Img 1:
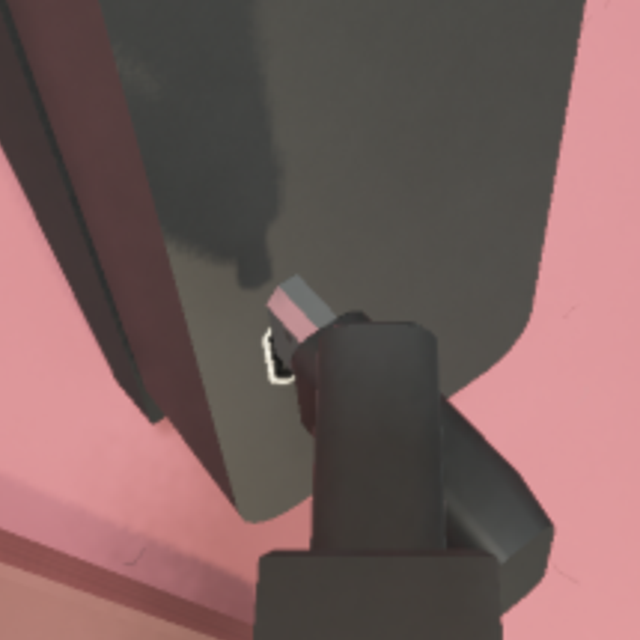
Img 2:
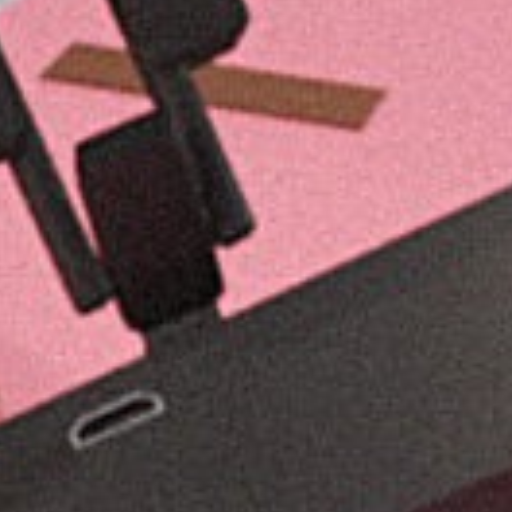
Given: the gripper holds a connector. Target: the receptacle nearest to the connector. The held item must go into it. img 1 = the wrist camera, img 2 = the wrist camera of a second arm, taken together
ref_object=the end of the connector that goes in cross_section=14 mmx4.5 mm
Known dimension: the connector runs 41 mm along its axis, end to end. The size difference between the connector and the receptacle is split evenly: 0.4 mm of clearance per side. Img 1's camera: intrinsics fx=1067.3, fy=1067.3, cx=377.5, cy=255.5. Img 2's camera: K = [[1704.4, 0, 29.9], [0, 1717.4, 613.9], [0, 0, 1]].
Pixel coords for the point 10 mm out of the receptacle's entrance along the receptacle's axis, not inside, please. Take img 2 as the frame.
(97, 373)

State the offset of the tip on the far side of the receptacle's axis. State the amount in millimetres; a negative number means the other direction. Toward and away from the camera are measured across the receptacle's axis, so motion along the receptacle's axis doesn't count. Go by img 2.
4.5

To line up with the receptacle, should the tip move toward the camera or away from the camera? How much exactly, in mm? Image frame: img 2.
Toward, 4.5 mm

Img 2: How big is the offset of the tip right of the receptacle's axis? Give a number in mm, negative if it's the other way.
15.4

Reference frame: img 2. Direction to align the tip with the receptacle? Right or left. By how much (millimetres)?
Left, 15.4 mm

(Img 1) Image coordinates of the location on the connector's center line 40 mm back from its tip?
(511, 569)

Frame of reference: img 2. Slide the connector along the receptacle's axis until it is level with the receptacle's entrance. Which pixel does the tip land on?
(193, 370)

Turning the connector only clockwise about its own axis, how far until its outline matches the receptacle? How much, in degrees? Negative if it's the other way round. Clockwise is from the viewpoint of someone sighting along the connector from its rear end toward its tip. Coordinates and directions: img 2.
0

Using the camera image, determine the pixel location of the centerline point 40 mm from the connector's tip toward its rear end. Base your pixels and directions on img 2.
(124, 142)

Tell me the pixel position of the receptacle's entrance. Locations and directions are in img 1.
(287, 348)

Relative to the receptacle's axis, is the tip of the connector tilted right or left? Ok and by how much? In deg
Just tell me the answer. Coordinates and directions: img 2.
Left, 2°

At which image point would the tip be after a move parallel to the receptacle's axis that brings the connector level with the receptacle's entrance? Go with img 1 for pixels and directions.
(259, 288)

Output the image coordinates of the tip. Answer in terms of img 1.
(285, 318)

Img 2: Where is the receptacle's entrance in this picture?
(114, 417)

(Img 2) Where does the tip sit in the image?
(184, 345)

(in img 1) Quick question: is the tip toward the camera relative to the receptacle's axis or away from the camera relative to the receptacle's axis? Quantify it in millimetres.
Toward, 15.8 mm
